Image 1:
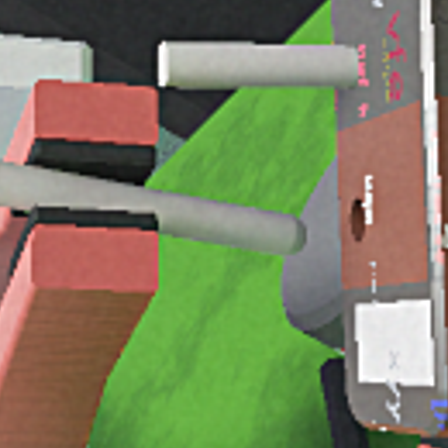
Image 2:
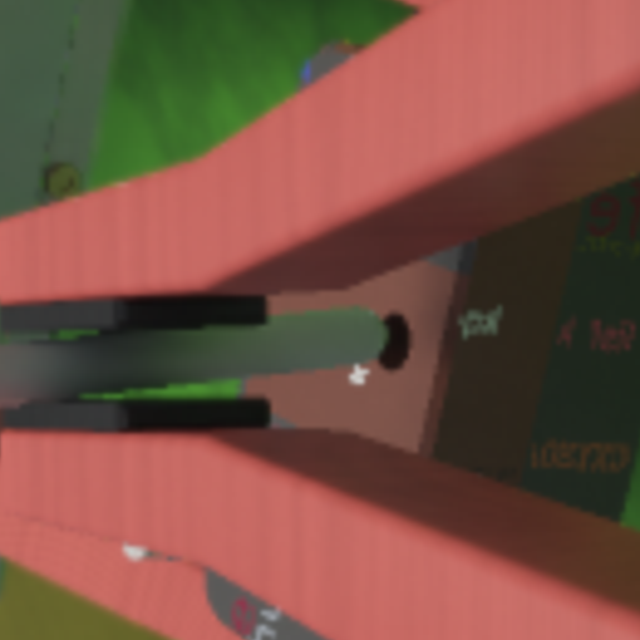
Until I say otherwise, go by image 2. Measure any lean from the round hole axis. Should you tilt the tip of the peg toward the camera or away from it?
away
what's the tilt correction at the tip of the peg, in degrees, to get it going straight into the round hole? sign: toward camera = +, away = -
-6.3°
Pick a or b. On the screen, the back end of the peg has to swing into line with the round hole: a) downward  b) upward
b
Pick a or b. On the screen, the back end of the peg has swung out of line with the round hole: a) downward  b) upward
a
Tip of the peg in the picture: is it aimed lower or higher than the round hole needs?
higher
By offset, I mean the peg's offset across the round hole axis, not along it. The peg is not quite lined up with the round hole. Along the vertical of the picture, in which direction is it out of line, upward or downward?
Upward
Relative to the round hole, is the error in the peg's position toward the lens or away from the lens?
Toward the lens
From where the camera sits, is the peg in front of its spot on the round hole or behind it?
in front
